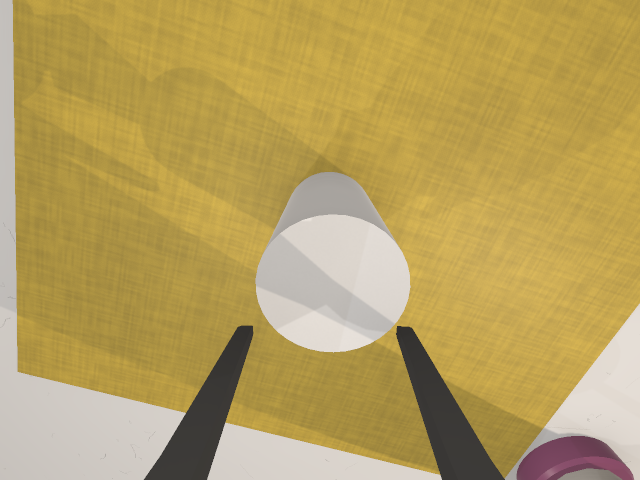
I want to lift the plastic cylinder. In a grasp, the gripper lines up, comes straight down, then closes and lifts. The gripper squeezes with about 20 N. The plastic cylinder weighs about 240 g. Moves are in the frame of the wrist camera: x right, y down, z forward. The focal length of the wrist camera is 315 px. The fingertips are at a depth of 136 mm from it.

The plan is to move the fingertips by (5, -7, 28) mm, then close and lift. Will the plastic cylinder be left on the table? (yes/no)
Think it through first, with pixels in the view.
Open fingertips: (274, 301) and (393, 301)
Their height above the table: 64 mm
Way in: clear.
The fingers overlap it by 41 mm from their tips.
They only catch its edge, so the first finger pushes it aside.
Answer: yes

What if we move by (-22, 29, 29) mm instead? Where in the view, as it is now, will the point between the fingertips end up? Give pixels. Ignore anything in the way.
(282, 368)

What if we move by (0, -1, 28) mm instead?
(323, 312)

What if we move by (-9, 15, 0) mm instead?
(304, 365)

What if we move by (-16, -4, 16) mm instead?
(291, 311)
